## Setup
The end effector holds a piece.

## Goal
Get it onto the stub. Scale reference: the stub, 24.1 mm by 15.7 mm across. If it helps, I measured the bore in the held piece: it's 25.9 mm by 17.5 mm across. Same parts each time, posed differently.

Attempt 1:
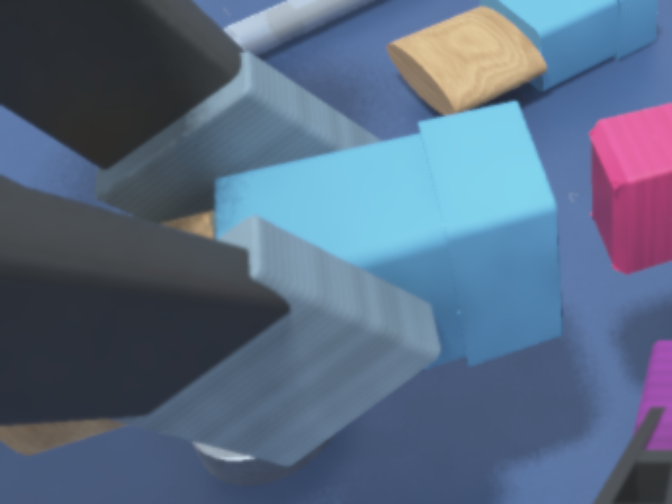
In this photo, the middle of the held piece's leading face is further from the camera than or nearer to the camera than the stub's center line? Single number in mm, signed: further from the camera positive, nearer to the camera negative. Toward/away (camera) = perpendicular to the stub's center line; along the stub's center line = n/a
-0.4
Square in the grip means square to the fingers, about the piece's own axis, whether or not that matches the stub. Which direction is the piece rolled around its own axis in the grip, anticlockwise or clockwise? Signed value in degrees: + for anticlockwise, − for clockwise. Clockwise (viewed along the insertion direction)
0
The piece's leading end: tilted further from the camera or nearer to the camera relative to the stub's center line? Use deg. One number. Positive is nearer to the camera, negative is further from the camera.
0

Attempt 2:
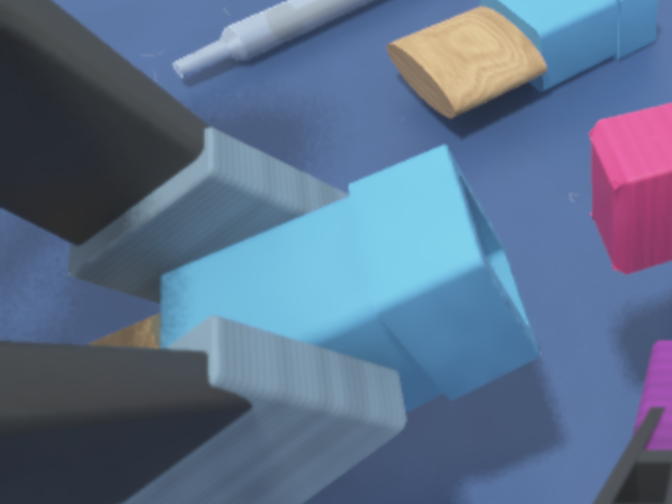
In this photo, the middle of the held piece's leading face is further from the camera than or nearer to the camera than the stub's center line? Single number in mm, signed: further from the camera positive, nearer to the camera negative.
3.7
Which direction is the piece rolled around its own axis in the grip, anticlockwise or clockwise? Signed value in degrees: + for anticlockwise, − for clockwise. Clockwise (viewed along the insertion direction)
0
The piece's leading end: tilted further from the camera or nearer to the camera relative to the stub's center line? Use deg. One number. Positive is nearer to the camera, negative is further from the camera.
10

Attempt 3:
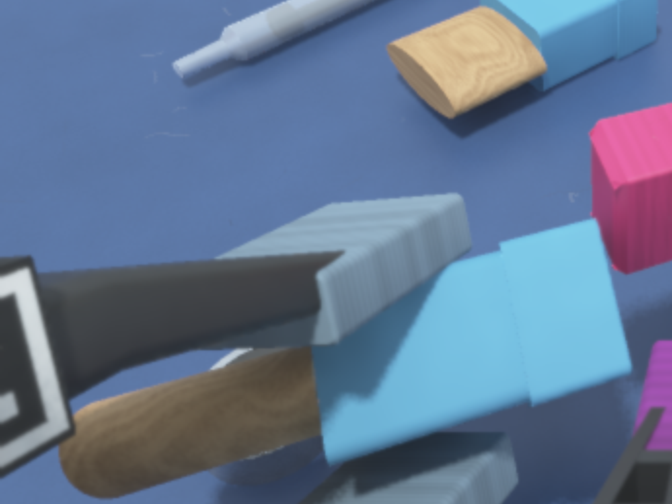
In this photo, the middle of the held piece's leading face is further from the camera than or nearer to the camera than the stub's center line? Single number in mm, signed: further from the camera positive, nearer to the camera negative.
8.3
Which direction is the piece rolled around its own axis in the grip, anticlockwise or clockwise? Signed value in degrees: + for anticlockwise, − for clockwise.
26
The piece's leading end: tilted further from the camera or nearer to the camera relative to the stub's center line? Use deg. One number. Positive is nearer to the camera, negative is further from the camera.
4

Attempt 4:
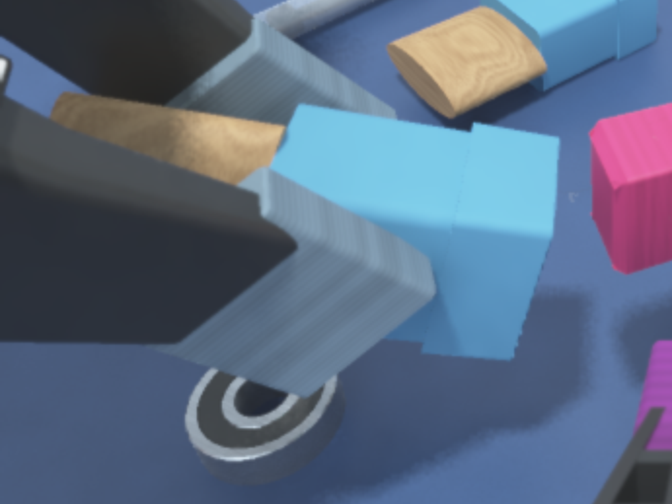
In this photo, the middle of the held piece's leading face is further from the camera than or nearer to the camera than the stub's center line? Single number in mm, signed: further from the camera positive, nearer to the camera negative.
15.1
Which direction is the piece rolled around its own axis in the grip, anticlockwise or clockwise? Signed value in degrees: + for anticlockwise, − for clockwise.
-3
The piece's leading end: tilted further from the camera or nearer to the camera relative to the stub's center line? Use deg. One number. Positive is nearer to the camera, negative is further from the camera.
0
